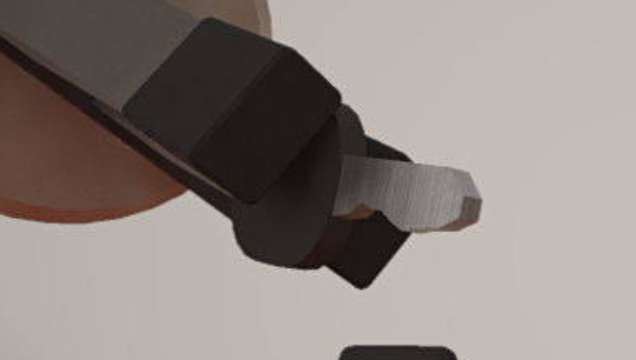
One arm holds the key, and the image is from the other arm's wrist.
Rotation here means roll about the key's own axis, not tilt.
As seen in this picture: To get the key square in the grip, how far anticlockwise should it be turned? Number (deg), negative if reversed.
-25

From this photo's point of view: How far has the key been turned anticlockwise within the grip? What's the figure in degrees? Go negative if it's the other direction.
+25
